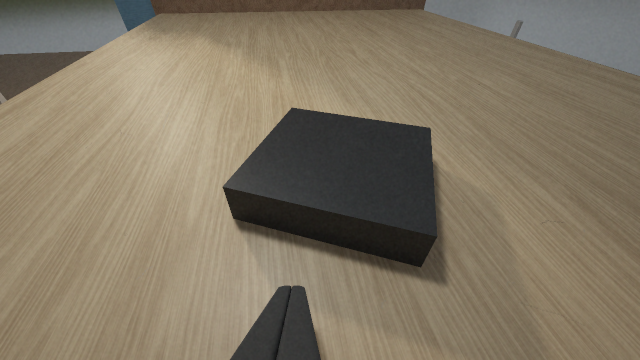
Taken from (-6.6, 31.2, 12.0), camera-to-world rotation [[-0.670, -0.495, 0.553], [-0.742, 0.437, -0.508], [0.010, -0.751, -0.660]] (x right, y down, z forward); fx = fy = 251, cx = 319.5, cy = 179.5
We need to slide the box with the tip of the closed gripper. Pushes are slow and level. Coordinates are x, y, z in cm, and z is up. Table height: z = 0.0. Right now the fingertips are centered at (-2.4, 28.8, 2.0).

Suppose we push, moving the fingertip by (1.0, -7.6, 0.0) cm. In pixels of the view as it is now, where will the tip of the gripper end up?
(386, 191)

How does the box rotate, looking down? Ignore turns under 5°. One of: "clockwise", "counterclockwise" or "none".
counterclockwise

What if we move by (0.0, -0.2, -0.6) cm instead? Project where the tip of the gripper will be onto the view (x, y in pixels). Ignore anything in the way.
(295, 293)

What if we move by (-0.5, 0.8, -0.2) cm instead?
(284, 315)
